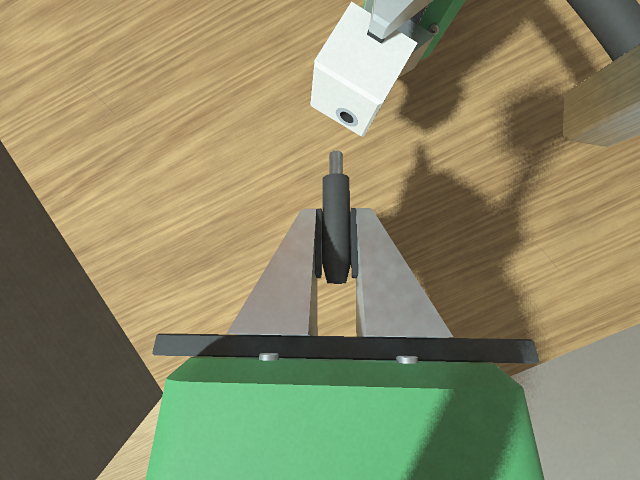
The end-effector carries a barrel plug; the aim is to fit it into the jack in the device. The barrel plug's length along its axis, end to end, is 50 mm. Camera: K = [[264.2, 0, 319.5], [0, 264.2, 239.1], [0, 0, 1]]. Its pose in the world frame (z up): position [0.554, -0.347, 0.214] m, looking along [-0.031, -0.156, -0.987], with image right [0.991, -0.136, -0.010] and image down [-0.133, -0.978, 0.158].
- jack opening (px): (346, 117)
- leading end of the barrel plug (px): (335, 152)
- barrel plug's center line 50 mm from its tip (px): (336, 282)
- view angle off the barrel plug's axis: 61 degrees
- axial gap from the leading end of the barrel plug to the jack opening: 14.6 mm
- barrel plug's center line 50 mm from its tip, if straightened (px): (269, 264)
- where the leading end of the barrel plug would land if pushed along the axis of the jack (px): (353, 122)
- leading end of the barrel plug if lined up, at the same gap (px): (328, 147)

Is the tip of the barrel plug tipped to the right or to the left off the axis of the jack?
left

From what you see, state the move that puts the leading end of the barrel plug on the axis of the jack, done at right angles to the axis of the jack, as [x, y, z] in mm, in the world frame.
[-2.5, 2.1, 0.3]

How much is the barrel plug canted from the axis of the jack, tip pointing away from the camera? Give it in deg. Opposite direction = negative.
10

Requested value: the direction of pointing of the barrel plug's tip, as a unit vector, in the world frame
[0.13, 0.93, -0.34]

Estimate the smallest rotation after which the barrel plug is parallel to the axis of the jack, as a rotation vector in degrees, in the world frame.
[2, -10, -28]
